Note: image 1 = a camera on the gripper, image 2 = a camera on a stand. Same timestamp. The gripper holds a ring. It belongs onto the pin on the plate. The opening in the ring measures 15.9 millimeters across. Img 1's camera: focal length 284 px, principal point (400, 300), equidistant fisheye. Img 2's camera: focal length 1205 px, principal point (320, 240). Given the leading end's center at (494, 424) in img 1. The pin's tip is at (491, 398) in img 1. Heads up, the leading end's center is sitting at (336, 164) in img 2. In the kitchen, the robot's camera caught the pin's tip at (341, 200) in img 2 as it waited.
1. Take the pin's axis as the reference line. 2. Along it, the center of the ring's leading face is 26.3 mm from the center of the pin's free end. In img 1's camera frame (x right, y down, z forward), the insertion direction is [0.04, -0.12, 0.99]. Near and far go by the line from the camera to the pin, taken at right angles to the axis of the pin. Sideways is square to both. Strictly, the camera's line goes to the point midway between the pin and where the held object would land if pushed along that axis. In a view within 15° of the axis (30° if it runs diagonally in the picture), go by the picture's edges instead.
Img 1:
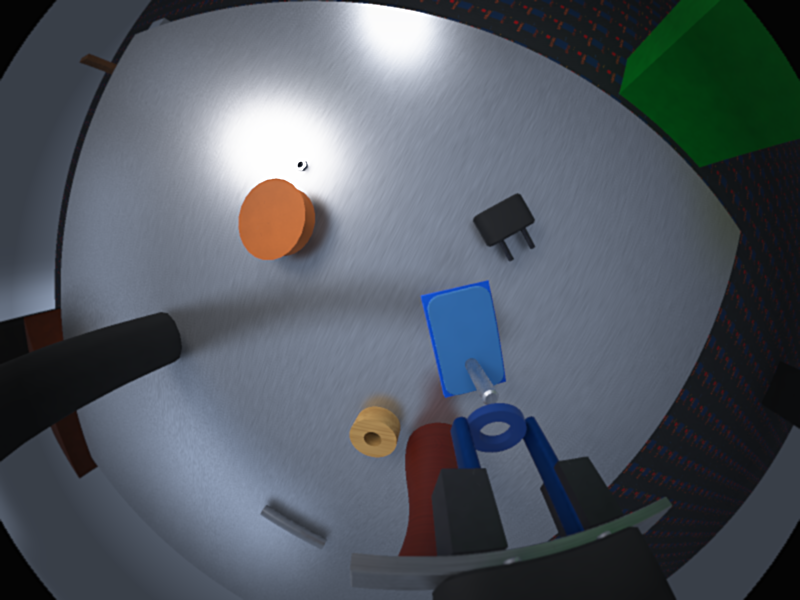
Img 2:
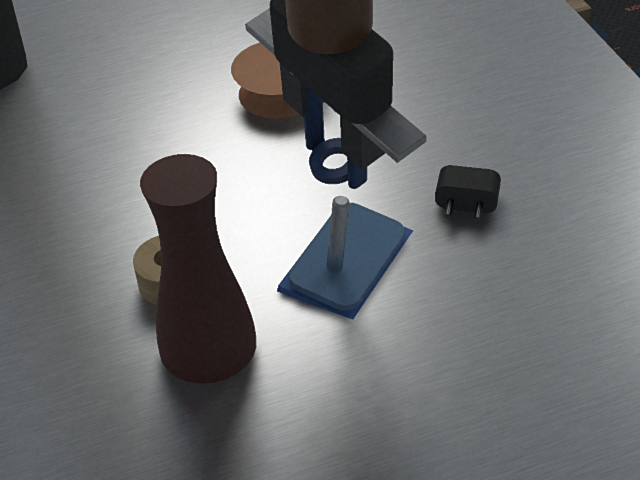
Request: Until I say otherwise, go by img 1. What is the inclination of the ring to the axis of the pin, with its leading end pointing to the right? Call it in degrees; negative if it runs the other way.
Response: 13
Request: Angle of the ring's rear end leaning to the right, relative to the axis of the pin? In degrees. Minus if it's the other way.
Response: -13
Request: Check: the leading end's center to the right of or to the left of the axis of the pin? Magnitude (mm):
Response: Left, 5 mm
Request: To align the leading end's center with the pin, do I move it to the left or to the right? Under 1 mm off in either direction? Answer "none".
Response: Right
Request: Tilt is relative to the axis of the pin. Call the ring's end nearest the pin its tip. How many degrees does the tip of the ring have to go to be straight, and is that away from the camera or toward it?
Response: 8°, away from the camera
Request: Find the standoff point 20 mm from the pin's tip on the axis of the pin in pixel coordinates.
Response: (501, 415)
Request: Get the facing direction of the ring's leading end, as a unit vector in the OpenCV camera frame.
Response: [0.17, -0.35, 0.92]
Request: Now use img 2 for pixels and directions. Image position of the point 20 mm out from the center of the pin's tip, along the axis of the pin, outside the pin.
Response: (343, 175)
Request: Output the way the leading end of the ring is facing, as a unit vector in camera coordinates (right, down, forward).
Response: [0.20, 0.59, 0.78]
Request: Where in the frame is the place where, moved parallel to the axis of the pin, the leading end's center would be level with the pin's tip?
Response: (333, 196)
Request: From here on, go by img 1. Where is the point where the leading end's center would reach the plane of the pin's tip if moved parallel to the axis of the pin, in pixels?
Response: (482, 401)
